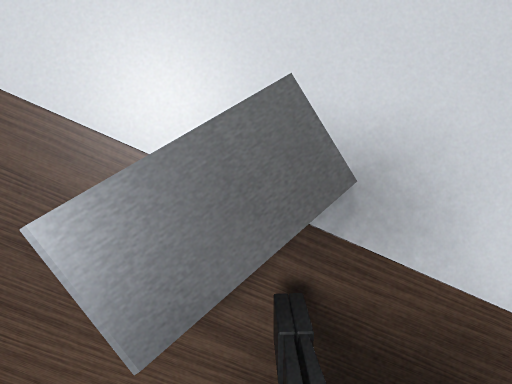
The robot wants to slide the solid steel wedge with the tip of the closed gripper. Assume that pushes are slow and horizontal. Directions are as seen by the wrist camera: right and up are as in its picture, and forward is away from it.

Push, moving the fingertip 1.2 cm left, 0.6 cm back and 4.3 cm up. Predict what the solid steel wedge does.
It slides, and turns counterclockwise by about 35° (seen from above).

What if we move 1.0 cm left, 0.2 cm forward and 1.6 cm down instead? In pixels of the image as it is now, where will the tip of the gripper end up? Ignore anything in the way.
(262, 355)
